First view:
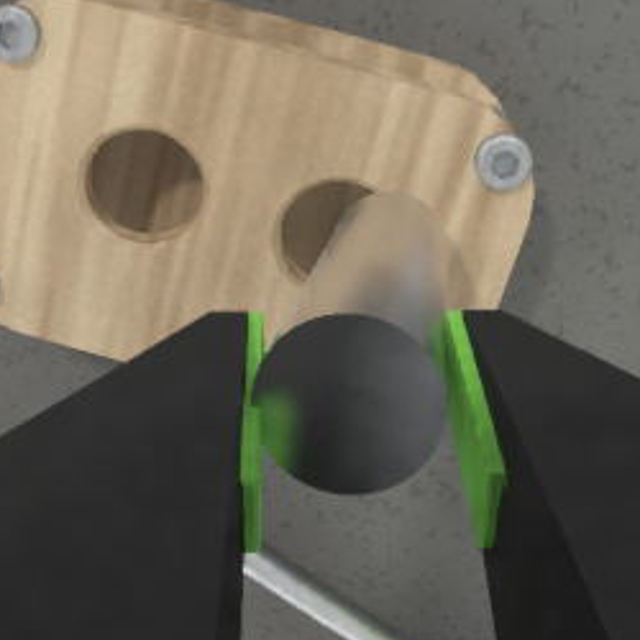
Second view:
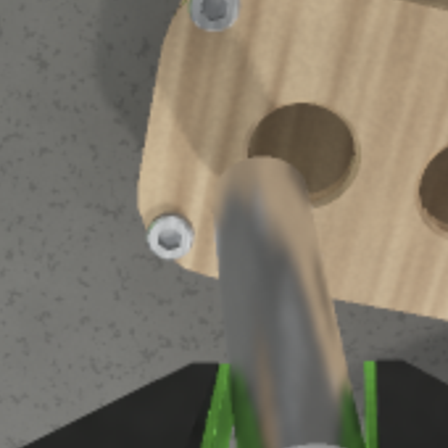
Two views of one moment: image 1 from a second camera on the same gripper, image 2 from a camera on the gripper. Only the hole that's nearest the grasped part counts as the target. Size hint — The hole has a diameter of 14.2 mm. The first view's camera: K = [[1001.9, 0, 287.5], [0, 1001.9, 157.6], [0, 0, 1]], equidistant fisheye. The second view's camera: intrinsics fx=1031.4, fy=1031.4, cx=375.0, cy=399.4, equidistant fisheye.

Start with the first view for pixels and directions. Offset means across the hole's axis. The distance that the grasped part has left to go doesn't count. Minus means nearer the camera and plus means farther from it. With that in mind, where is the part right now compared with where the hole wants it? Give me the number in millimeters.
-2.3 mm
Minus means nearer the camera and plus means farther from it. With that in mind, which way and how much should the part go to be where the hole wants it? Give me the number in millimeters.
+2.3 mm
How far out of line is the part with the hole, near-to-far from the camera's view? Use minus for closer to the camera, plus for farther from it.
-2.3 mm
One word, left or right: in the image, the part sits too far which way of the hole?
right
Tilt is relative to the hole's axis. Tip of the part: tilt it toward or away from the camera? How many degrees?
Toward, 12°
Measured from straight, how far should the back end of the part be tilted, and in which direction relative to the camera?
12°, away from the camera
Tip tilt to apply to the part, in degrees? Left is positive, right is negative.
+5°
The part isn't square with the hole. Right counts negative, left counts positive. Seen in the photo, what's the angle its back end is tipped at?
5°
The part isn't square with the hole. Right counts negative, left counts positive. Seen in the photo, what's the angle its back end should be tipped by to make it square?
-5°
